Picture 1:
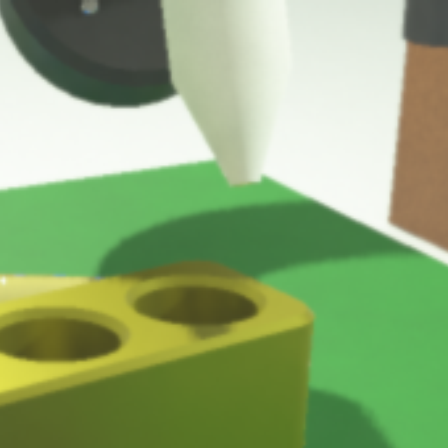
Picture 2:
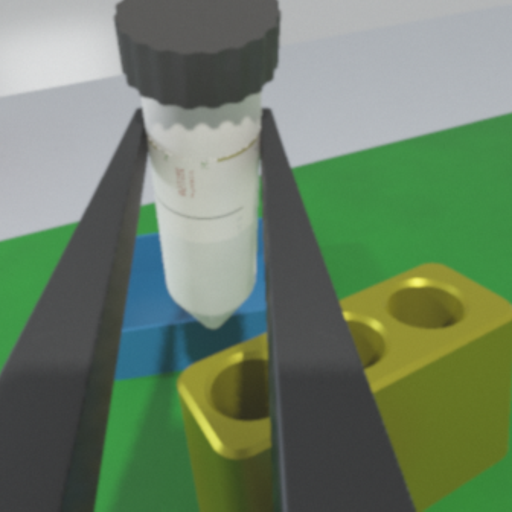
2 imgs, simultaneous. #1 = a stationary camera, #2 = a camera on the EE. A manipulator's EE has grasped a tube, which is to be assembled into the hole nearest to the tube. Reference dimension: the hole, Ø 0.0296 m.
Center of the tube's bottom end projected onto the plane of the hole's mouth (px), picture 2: (223, 385)
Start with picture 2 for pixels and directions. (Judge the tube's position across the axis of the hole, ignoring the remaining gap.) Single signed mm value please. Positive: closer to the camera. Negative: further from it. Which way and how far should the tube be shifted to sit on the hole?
1.4
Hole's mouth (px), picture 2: (251, 383)
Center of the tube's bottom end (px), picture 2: (213, 319)
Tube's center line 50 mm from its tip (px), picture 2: (208, 219)
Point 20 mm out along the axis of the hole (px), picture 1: (199, 216)
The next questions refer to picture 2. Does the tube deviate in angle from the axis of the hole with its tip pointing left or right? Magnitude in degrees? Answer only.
Left, 4°
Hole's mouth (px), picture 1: (196, 299)
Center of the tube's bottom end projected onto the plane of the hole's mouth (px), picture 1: (238, 298)
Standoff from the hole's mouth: 27.4 mm
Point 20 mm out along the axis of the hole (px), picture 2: (245, 335)
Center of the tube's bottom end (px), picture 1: (245, 183)
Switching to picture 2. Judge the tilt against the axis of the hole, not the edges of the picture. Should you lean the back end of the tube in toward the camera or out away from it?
away
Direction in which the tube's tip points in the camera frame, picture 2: [0.00, 0.75, 0.67]
